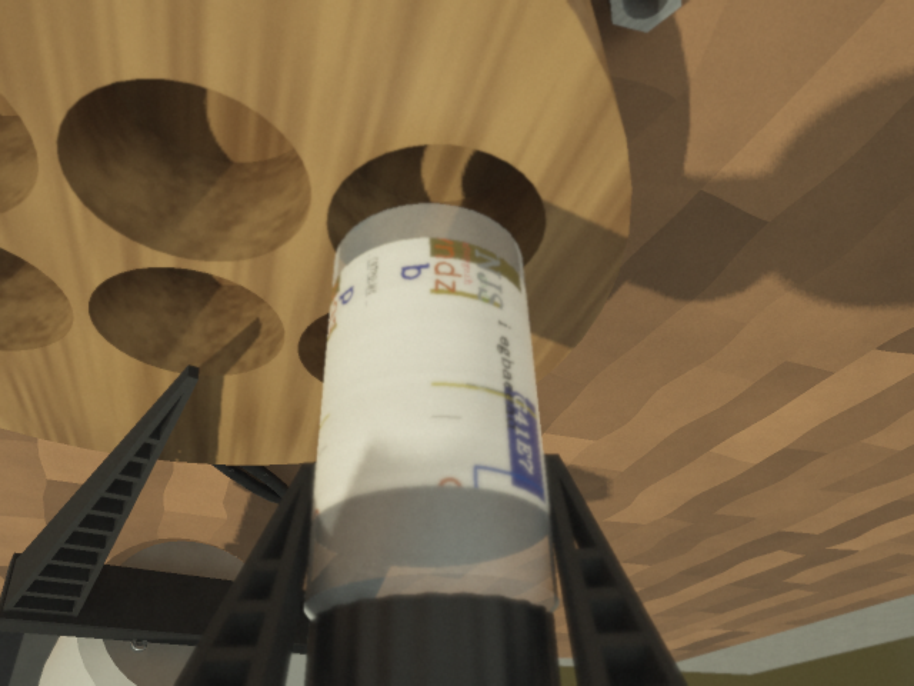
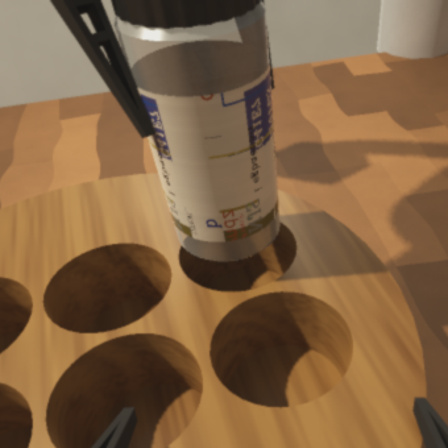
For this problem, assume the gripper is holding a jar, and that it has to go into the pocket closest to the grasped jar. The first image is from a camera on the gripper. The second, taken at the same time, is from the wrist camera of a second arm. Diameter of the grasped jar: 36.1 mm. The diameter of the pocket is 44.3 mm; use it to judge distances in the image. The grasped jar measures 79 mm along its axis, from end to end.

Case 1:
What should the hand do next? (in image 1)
It's lined up and straight, so slide it straight in.
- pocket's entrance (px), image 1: (437, 231)
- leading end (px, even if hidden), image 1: (428, 263)
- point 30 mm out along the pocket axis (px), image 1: (439, 354)
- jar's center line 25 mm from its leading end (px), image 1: (430, 372)
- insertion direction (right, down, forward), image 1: [-0.03, -0.83, 0.56]
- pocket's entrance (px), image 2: (237, 249)
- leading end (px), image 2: (229, 230)
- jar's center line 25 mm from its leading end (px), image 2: (218, 166)
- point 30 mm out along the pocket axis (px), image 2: (225, 176)
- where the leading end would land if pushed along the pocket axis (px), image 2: (233, 250)
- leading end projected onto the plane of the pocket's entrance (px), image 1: (428, 229)
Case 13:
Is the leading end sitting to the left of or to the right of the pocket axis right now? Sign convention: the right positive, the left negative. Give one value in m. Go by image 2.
-0.002
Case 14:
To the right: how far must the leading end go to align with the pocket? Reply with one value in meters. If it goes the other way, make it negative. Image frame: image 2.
+0.002
